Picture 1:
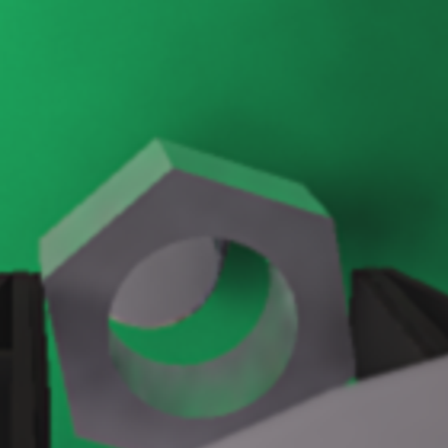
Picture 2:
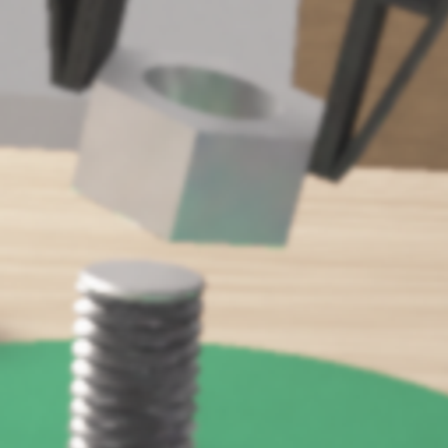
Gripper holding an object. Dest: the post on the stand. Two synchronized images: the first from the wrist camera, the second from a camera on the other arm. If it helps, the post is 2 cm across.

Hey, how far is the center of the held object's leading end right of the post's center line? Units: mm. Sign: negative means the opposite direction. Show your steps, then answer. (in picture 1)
Leading end at (185, 284), post at (146, 257)
Gap along the axis ≈ 12.9 mm
Pushed straight on, it lands at (193, 265)
Its miss has a component of 47.3 px right
Scale that way ≈ 7.65 px/mm
Offset = 47.3 / 7.65 = 6.2 mm
Answer: 6.2
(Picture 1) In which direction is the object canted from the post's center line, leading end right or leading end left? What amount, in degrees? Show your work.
Leading end at (185, 284)
10 mm back along its center line: (195, 310)
If it were straight, that would be at (177, 301)
The difference has a component of 17.8 px right
At about 8.77 px/mm, that's 17.8 / 8.77 = 2.0 mm
Its rear end leans asin(2.0 / 10) = 12° that way, so its leading end points left
Answer: 12 degrees left
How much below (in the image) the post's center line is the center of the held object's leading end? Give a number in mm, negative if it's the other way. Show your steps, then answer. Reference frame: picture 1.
Leading end at (185, 284), post at (146, 257)
Gap along the axis ≈ 12.9 mm
Pushed straight on, it lands at (193, 265)
Its miss has a component of 7.4 px down in the image
Scale that way ≈ 7.56 px/mm
Offset = 7.4 / 7.56 = 1.0 mm
Answer: 1.0
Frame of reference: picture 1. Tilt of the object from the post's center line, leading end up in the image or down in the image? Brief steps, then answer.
Leading end at (185, 284)
10 mm back along its center line: (195, 310)
If it were straight, that would be at (177, 301)
The difference has a component of 8.7 px down in the image
At about 8.6 px/mm, that's 8.7 / 8.6 = 1.0 mm
Its rear end leans asin(1.0 / 10) = 6° that way, so its leading end points up in the image
Answer: Up
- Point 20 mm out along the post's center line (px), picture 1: (126, 286)
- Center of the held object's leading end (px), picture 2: (185, 198)
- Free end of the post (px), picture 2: (142, 274)
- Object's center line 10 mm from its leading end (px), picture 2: (201, 136)
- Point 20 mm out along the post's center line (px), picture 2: (151, 144)
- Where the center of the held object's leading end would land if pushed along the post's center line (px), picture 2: (179, 282)
